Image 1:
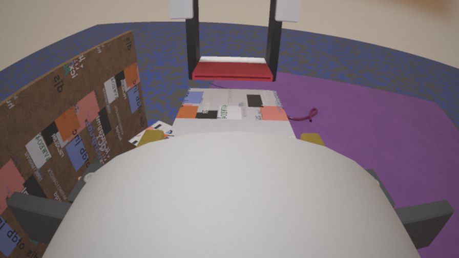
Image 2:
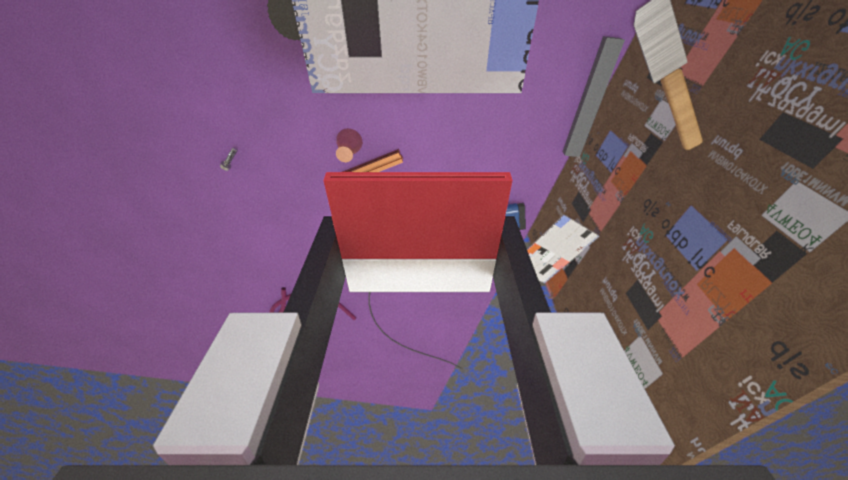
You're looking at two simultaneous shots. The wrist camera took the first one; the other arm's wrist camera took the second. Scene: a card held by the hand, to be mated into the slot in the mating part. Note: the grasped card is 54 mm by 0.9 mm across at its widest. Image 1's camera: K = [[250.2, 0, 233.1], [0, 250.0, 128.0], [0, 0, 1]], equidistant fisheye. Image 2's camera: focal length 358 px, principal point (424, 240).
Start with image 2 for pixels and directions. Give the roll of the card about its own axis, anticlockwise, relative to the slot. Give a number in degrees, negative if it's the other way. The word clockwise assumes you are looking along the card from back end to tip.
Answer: 0

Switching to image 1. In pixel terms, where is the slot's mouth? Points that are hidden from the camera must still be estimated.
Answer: (232, 77)

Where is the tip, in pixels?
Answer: (232, 89)

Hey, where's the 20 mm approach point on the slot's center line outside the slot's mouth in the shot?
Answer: (232, 86)

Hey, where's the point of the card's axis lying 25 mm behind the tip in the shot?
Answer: (232, 105)

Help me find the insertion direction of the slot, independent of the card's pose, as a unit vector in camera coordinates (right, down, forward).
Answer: [0.00, -0.49, 0.87]

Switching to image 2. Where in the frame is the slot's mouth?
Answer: (418, 176)

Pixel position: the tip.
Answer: (416, 92)

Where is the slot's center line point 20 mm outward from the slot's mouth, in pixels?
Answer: (417, 114)

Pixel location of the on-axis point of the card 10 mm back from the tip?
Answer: (416, 51)

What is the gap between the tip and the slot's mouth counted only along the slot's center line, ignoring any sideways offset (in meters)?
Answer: 0.026

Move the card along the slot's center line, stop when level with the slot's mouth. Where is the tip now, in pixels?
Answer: (418, 176)

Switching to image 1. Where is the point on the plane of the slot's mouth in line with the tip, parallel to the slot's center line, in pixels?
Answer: (232, 77)

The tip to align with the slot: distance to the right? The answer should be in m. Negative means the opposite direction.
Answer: 0.000
